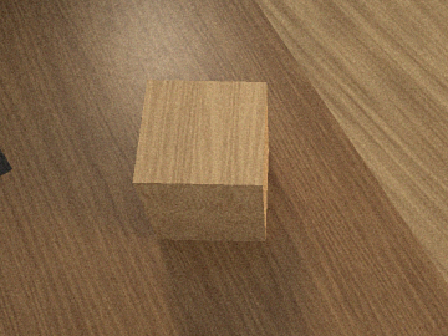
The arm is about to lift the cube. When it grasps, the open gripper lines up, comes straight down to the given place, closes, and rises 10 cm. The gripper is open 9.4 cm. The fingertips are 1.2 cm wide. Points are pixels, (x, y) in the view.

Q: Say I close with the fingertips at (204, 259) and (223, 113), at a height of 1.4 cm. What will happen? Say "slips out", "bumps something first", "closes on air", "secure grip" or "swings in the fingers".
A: secure grip
